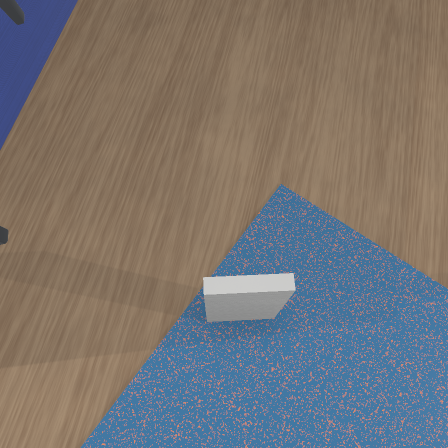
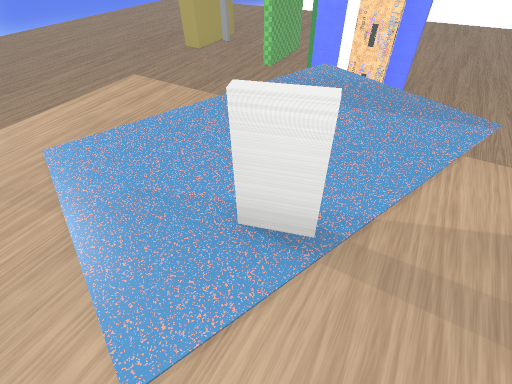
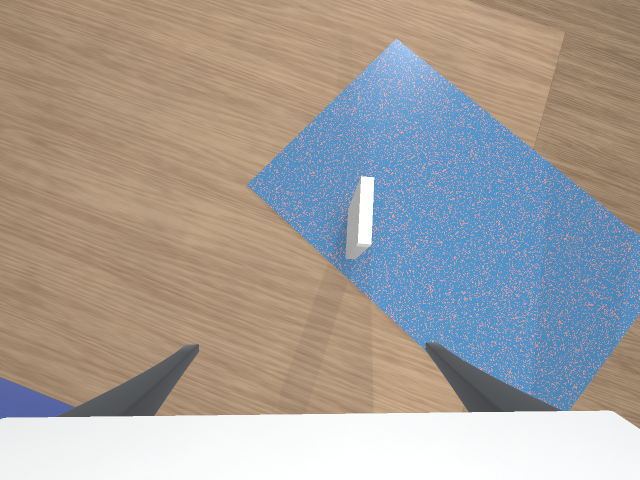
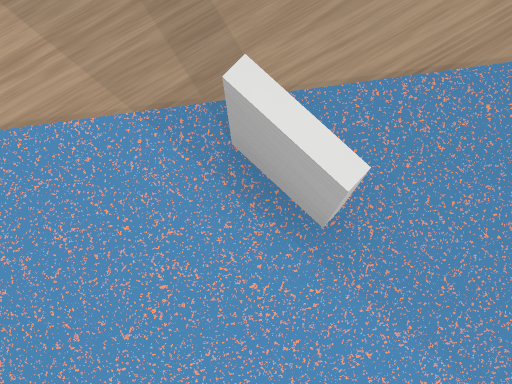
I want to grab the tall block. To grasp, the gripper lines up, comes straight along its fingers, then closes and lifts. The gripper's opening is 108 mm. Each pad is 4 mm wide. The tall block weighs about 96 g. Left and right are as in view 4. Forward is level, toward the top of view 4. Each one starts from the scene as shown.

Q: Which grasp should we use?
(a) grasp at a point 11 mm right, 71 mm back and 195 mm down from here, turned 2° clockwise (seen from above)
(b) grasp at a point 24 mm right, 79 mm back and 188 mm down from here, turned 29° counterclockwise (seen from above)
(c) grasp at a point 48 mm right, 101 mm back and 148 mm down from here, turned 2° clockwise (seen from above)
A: (c)

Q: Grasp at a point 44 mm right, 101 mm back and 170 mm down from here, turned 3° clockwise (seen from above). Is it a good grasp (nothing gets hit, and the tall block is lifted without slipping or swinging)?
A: Yes

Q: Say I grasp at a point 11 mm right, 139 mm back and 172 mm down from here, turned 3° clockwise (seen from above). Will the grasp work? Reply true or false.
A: false

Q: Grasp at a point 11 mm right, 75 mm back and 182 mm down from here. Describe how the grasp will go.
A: The fingers miss it, and close on air.

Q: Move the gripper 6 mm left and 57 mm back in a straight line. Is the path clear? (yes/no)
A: yes

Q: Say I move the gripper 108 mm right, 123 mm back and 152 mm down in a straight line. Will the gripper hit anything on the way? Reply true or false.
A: false
